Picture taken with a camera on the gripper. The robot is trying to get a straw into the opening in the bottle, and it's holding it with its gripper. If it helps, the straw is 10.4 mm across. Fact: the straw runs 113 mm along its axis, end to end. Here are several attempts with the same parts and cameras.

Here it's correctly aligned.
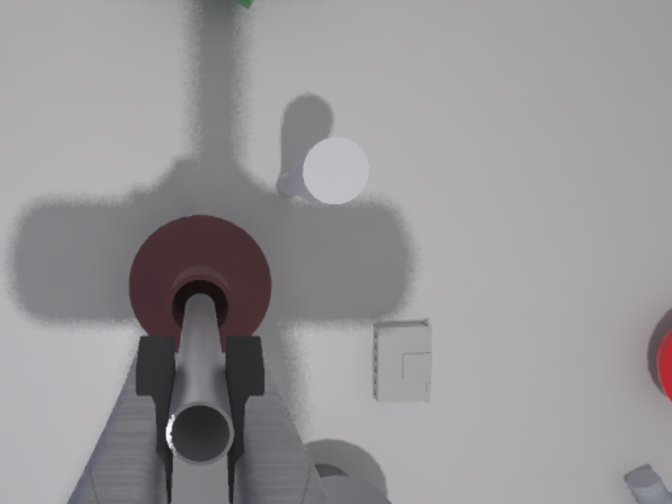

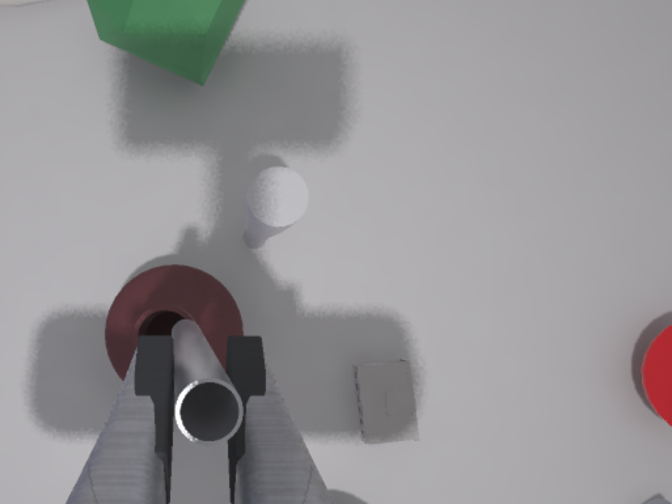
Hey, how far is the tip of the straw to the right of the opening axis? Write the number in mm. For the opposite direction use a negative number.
8

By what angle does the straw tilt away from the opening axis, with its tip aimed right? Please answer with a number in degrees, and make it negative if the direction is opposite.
-4

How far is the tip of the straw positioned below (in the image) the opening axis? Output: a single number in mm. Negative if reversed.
-2

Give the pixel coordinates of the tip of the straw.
(186,333)

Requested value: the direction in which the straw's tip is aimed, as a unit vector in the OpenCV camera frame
[-0.06, -0.02, 1.00]

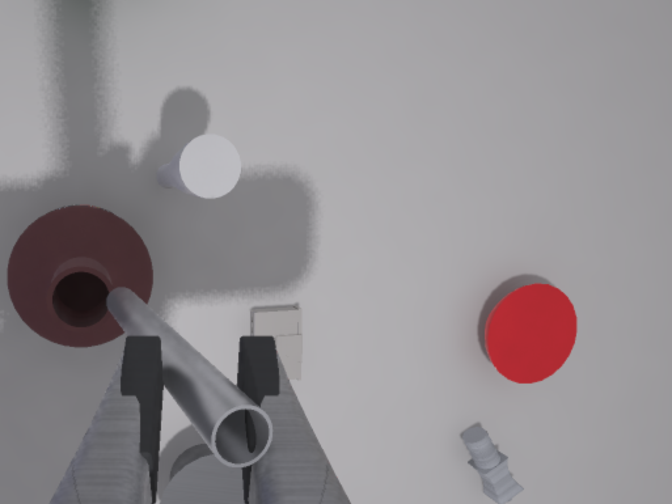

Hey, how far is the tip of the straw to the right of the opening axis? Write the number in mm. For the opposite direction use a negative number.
14

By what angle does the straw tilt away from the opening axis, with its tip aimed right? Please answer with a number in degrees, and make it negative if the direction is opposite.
-6

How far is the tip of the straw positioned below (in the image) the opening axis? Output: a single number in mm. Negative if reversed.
0

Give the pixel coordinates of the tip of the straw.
(121,301)

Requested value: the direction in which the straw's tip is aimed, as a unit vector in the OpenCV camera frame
[-0.30, -0.16, 0.94]

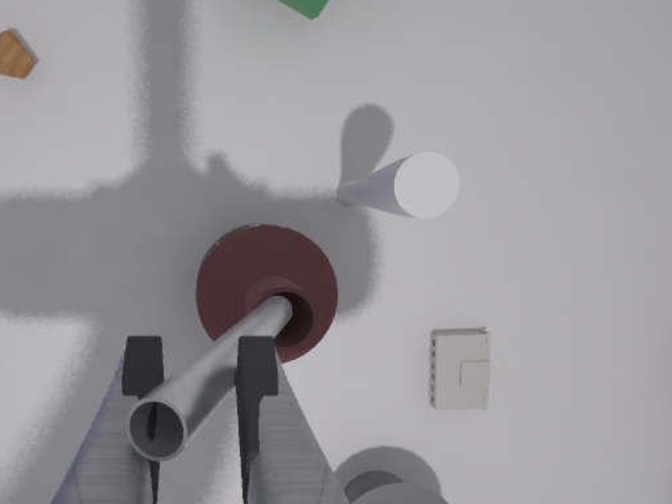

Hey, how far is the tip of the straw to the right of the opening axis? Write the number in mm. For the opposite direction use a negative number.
-4

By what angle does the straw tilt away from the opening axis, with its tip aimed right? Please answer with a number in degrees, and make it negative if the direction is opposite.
17

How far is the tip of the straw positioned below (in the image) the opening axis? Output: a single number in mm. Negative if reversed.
-4

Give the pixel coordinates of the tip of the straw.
(277,310)

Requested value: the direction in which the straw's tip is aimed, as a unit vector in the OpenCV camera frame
[0.30, -0.12, 0.95]

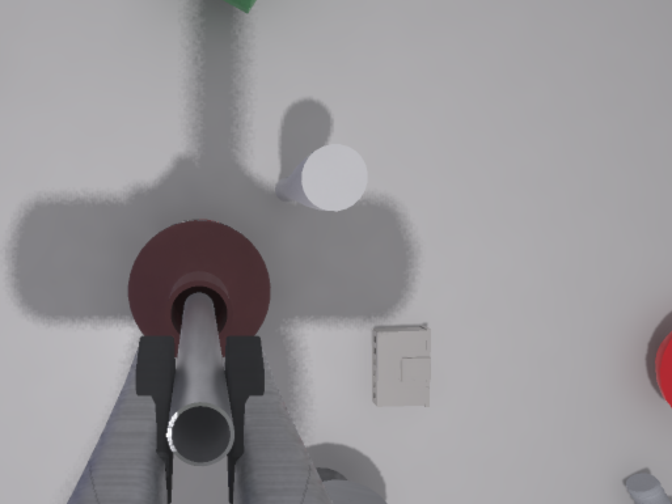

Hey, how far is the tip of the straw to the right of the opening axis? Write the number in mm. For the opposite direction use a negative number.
0

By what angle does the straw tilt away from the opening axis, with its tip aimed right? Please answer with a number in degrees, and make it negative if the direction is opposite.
0

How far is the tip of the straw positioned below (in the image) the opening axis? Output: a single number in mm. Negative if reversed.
-3

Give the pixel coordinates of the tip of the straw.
(198,307)

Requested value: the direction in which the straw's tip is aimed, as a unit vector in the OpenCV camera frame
[0.00, -0.13, 0.99]

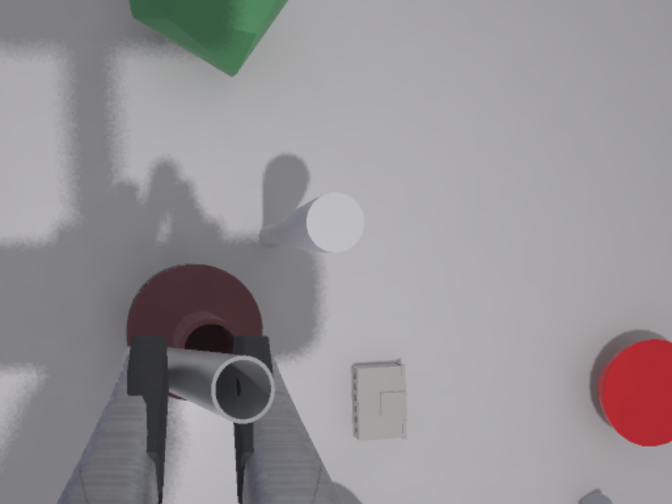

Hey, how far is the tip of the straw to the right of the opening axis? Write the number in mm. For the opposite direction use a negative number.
-27

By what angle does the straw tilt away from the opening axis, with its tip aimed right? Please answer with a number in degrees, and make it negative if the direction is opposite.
-8

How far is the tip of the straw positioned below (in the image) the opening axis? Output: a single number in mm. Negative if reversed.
1

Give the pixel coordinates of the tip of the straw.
(136,359)

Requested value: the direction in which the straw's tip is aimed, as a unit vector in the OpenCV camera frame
[-0.25, 0.09, 0.96]

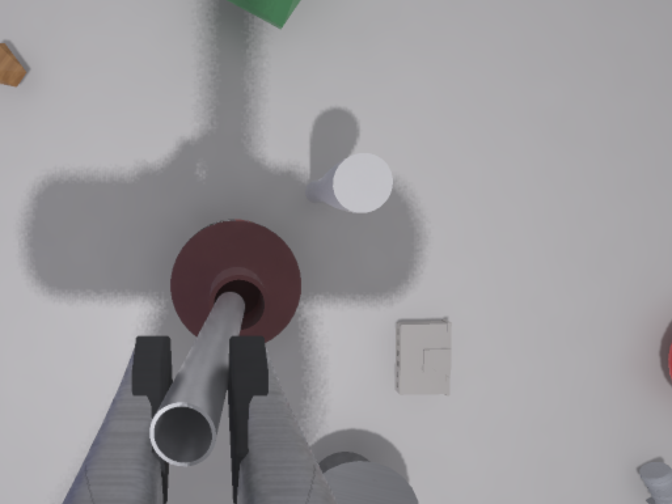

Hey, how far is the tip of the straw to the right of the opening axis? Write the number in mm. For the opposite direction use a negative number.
-4

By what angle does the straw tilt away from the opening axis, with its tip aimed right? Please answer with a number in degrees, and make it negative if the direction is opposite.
5

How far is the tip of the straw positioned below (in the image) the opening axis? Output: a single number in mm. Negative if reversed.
-4

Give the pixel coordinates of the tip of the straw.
(230,306)

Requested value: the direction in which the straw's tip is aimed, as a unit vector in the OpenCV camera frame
[0.12, -0.14, 0.98]

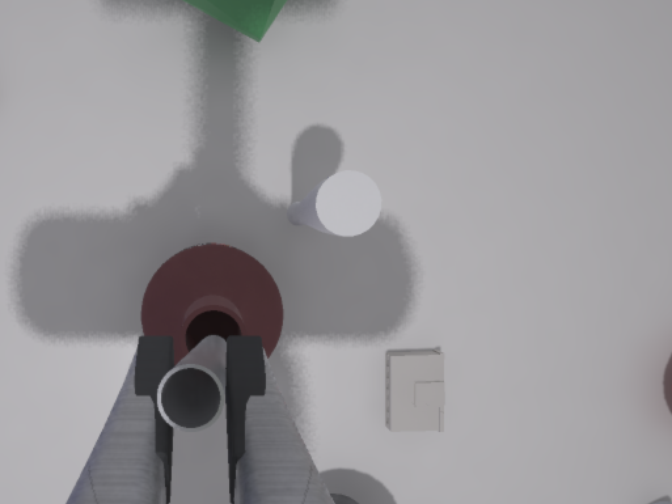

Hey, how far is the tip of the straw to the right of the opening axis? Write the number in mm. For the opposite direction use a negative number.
0

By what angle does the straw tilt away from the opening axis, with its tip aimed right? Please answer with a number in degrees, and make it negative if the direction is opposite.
2

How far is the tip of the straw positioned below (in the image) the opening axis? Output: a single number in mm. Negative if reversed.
4

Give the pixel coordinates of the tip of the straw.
(213,349)

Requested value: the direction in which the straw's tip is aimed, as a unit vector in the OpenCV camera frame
[0.05, 0.05, 1.00]
